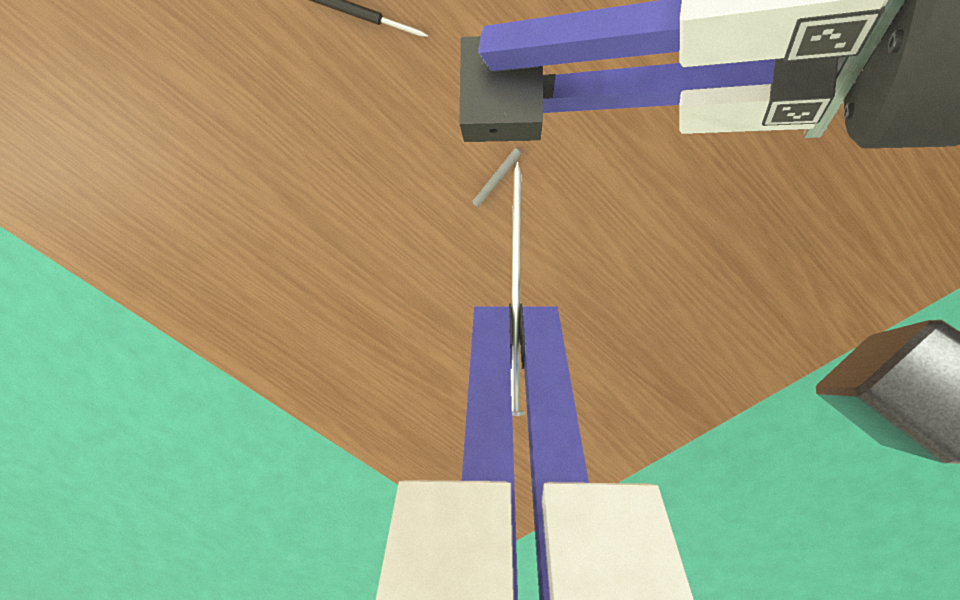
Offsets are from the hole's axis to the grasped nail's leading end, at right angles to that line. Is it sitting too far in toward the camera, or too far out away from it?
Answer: Too far in toward the camera

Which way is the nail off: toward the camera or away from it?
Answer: Toward the camera, 22 mm.

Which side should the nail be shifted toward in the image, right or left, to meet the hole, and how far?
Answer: Left, 8 mm

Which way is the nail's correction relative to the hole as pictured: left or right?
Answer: Left

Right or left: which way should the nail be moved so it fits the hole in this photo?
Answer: left
